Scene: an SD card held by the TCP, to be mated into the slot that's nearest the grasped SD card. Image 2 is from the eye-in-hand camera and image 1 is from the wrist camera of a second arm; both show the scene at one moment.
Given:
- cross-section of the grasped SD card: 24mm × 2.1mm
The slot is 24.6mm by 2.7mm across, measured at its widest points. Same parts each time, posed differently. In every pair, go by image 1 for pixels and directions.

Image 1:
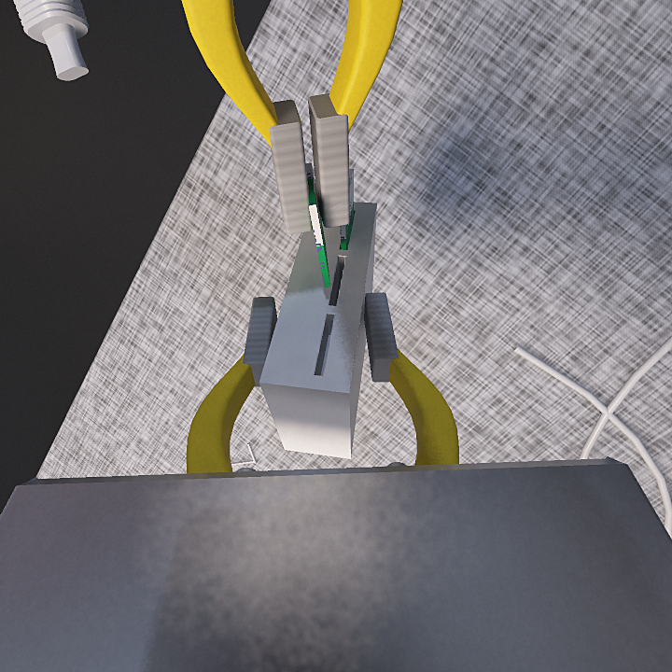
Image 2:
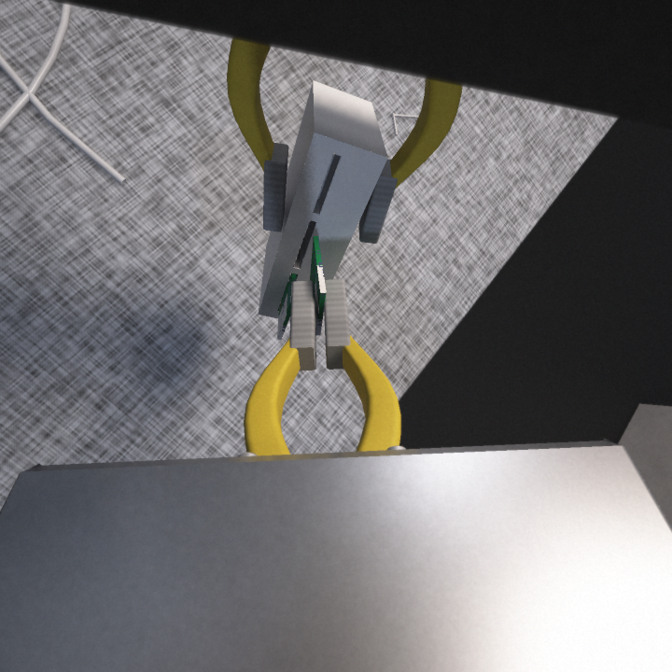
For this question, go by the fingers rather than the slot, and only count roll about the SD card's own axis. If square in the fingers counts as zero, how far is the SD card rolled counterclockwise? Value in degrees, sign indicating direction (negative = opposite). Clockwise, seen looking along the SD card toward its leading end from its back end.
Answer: -7
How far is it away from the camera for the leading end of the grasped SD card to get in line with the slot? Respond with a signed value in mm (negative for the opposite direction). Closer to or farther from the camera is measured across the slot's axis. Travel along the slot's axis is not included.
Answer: -1.6
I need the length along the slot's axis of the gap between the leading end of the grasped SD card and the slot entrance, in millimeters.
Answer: 6.4 mm

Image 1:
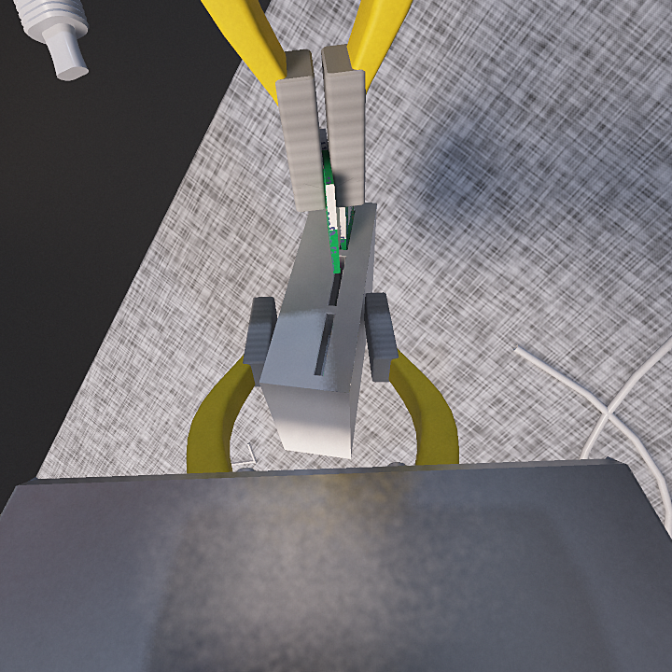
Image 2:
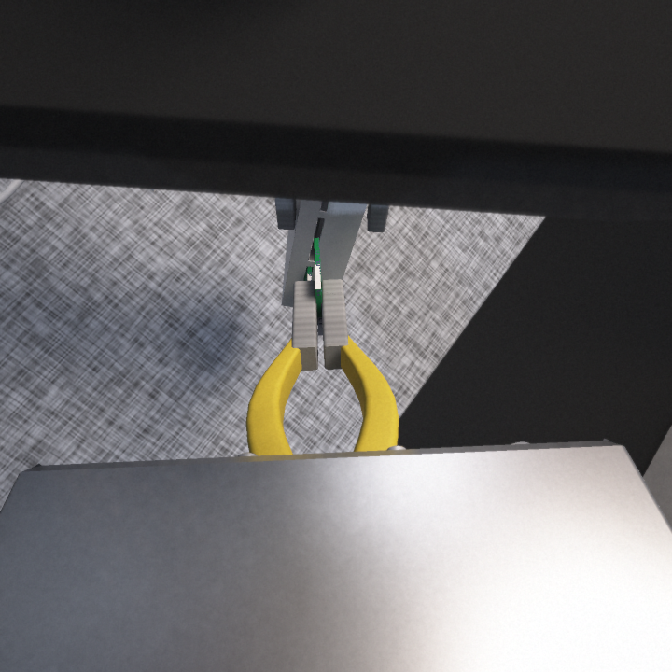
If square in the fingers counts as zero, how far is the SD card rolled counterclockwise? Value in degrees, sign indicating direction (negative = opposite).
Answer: 0
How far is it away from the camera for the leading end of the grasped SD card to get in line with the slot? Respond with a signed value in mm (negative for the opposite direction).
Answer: +4.8
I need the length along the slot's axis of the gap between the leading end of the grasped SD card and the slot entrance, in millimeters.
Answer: 20.8 mm

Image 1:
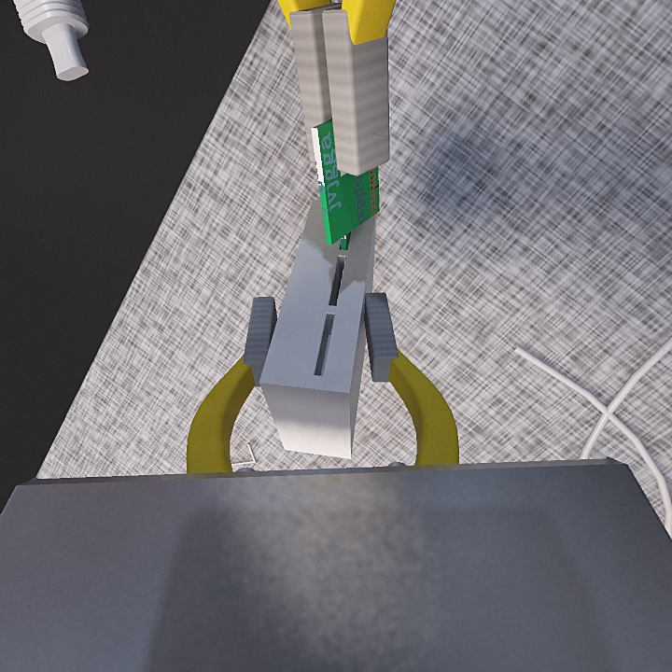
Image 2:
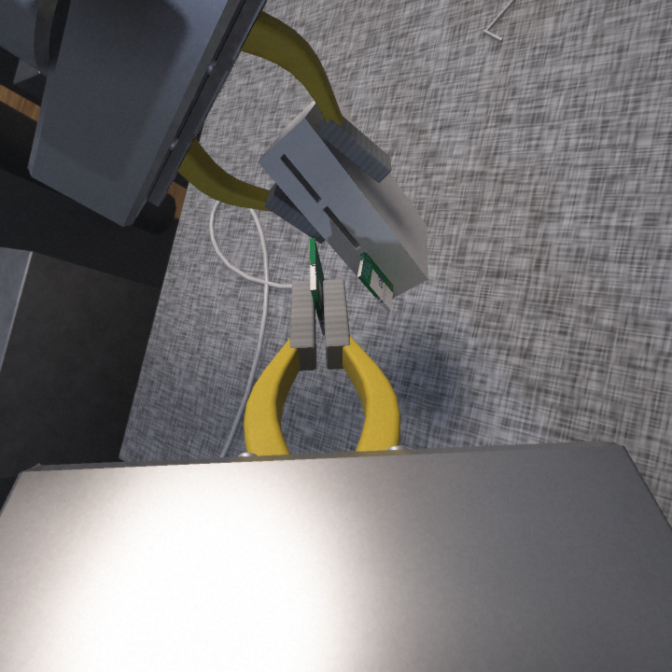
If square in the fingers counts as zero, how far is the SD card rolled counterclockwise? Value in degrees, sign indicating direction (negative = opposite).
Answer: +8
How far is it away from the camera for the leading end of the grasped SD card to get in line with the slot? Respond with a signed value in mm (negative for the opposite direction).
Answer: +3.3
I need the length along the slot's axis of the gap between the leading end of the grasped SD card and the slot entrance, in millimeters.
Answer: 26.6 mm

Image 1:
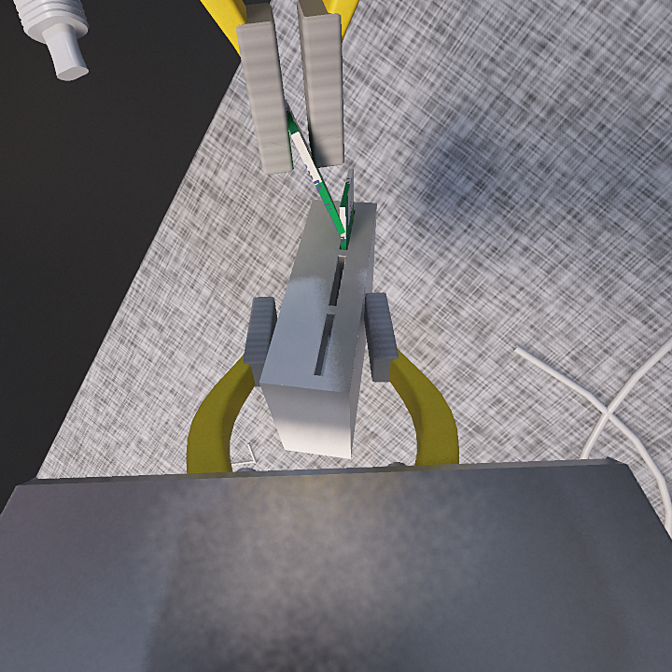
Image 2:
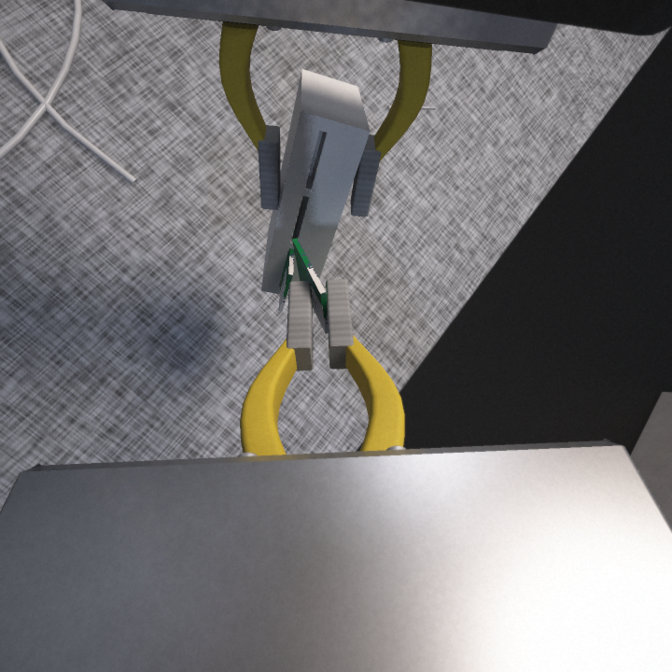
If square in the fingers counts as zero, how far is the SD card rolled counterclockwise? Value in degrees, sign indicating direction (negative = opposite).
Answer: +3
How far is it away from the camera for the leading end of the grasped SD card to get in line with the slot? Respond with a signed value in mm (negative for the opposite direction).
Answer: -2.1
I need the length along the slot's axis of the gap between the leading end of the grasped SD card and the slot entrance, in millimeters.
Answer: 27.9 mm
